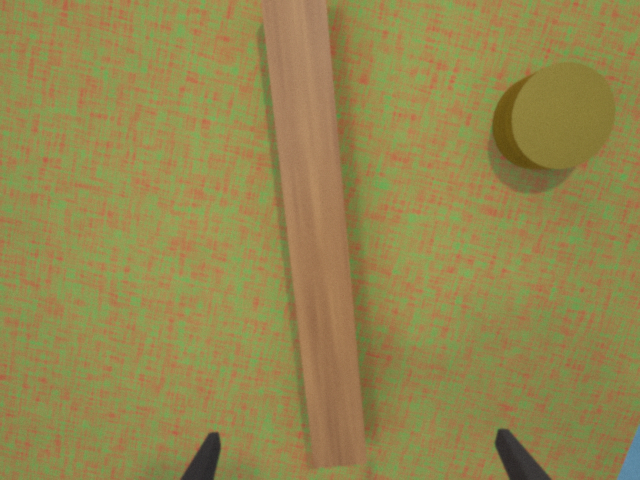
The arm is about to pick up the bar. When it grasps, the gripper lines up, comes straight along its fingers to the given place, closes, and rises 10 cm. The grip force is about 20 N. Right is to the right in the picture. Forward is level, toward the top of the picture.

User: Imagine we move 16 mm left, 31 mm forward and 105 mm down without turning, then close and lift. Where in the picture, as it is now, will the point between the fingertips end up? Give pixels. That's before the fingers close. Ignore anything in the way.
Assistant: (310, 256)

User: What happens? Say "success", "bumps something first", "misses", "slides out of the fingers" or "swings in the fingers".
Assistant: success
